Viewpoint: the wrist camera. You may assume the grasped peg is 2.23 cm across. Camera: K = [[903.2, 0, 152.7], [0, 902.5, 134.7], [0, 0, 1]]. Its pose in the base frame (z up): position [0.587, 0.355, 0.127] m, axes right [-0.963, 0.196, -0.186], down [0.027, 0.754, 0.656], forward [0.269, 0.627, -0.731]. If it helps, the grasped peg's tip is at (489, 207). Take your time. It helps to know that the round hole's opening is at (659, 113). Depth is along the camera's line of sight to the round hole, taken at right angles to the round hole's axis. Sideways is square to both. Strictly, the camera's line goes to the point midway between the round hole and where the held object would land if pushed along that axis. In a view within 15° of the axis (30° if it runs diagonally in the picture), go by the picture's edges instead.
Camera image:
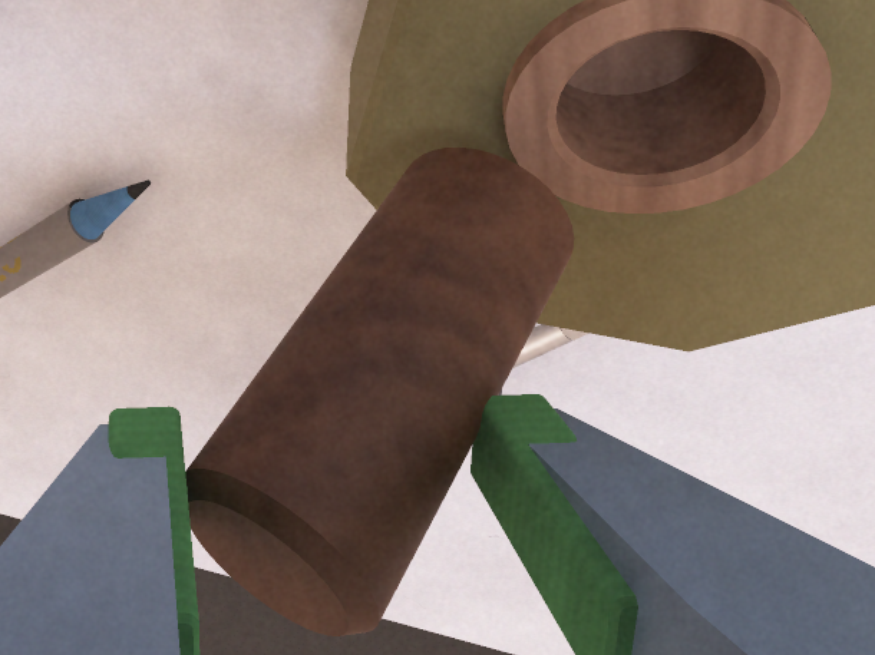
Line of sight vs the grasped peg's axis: 48 deg
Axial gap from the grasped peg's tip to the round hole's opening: 7.8 mm

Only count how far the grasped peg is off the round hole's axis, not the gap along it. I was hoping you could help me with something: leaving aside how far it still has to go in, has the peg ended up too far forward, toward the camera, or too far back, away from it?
back

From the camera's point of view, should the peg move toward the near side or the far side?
Toward the near side.
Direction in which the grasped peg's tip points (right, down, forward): [0.60, -0.59, 0.54]

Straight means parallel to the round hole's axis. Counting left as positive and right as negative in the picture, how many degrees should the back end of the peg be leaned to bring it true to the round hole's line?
-25°
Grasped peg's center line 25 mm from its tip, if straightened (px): (508, 371)

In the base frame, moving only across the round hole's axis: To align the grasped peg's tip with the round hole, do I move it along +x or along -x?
-x
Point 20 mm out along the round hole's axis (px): (700, 232)

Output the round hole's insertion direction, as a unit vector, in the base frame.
[0.00, 0.00, -1.00]

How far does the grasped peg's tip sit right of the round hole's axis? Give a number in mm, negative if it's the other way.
-21.5

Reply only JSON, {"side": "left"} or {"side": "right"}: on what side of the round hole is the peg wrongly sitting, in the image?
{"side": "left"}

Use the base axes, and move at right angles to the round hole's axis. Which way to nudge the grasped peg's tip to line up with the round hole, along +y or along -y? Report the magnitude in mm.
8.4 mm -y
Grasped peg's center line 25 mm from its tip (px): (402, 345)

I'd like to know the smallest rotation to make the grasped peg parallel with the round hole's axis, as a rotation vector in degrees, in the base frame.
[-1, -26, 0]
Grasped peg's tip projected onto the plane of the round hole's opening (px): (484, 165)
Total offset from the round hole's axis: 21.8 mm
